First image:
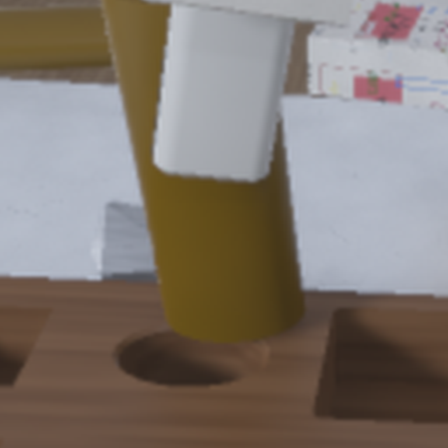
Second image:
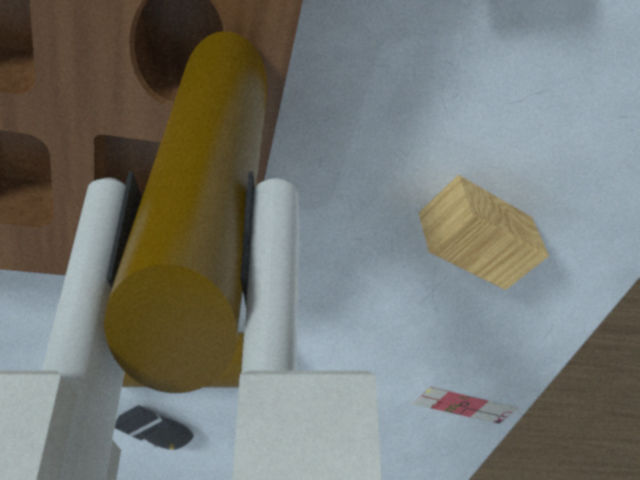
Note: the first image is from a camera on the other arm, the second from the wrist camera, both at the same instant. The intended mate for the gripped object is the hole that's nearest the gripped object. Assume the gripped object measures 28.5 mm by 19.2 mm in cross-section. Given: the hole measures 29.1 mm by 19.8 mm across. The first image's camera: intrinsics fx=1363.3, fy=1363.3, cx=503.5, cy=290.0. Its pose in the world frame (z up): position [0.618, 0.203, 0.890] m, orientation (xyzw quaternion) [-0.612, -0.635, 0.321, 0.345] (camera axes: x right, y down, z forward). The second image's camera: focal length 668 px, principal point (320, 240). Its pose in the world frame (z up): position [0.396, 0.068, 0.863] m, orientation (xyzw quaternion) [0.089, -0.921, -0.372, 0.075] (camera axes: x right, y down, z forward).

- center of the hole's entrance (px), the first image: (191, 353)
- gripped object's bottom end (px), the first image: (235, 312)
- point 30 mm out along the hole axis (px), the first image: (178, 224)
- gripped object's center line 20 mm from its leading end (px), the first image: (223, 233)
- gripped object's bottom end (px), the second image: (225, 90)
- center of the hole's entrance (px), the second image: (179, 49)
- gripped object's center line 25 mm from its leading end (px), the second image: (212, 150)
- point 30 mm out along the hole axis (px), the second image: (167, 127)
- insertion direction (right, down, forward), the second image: [-0.07, -0.70, 0.71]
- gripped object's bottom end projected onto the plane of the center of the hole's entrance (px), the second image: (225, 84)
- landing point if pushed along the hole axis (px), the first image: (236, 322)
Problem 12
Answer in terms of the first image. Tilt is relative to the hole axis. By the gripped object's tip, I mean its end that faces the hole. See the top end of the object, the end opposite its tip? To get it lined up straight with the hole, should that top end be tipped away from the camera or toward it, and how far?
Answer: Away from the camera, 4 degrees.
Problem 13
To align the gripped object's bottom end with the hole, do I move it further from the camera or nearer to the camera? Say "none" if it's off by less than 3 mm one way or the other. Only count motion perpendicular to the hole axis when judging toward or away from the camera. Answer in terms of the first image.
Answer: nearer
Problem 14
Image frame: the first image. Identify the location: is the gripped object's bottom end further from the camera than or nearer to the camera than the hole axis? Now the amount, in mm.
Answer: 9 mm further
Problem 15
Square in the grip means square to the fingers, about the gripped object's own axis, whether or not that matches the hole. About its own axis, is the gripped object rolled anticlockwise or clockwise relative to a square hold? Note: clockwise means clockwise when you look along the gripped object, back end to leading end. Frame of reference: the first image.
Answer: clockwise
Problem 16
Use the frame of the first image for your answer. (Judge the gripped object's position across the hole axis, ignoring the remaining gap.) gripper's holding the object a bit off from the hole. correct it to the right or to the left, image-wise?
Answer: to the left
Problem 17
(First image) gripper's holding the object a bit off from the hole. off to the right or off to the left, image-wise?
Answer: to the right
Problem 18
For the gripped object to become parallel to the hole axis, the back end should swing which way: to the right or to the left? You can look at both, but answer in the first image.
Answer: right
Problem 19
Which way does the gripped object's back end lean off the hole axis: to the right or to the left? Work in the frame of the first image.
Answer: left
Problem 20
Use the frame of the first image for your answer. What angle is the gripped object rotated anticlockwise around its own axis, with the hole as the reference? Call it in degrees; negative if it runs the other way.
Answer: +3
